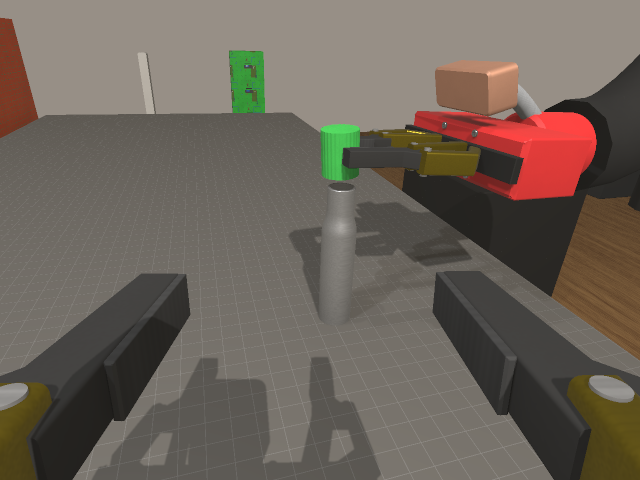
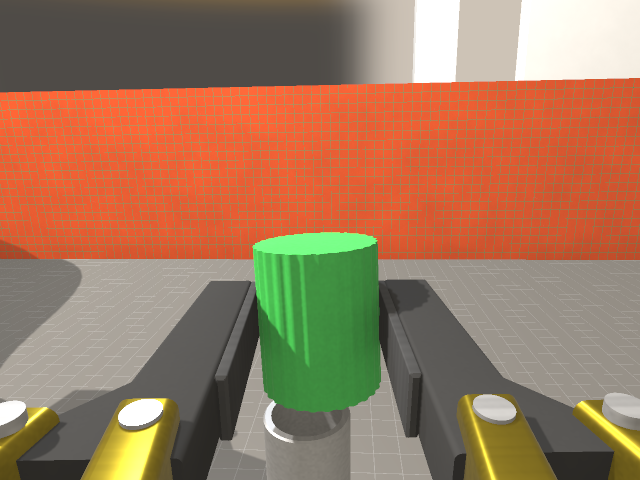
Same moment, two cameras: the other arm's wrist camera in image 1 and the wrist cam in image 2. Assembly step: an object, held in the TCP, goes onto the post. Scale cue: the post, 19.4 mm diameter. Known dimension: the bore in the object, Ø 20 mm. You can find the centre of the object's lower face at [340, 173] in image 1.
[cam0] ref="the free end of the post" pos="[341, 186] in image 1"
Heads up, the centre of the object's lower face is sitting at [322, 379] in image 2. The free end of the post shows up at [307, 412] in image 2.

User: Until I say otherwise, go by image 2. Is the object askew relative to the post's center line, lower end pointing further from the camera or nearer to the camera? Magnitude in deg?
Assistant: nearer, 4 degrees
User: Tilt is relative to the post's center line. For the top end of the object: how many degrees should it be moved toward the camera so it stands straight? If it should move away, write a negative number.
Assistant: +4°
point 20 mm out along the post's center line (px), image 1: [343, 157]
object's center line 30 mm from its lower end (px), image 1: [340, 129]
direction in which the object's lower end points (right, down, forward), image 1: [0.03, 0.87, 0.48]
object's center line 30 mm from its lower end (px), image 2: [315, 244]
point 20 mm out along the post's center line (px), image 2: [304, 330]
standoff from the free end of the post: 8.1 mm
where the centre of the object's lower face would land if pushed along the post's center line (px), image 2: [322, 411]
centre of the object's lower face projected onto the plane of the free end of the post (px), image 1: [339, 185]
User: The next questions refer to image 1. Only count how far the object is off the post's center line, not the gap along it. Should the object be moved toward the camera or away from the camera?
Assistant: toward the camera
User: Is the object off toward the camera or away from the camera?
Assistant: away from the camera
